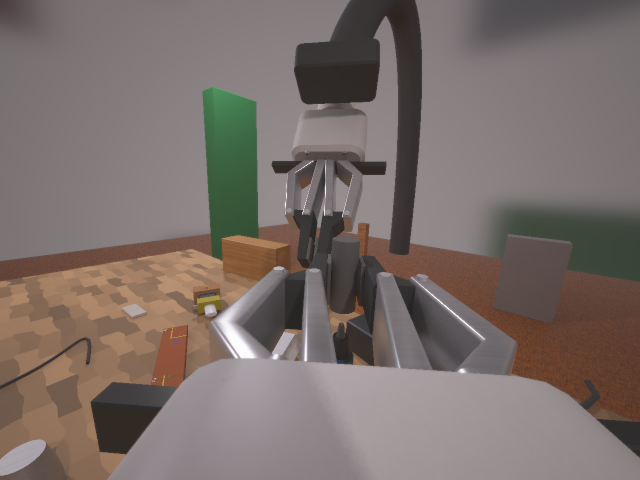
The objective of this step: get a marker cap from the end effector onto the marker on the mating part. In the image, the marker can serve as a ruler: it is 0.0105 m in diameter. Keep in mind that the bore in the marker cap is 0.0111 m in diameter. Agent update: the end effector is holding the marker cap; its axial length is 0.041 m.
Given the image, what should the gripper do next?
It's lined up and straight, so slide it straight on.
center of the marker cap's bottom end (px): (342, 307)
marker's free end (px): (341, 323)
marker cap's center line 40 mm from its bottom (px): (346, 240)
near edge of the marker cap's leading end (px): (341, 314)
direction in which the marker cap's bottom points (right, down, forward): [-0.04, 0.98, 0.22]
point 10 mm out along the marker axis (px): (342, 308)
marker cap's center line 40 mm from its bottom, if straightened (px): (346, 240)
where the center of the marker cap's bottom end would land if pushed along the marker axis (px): (341, 323)
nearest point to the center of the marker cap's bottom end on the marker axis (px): (342, 307)
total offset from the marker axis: 0.1 mm
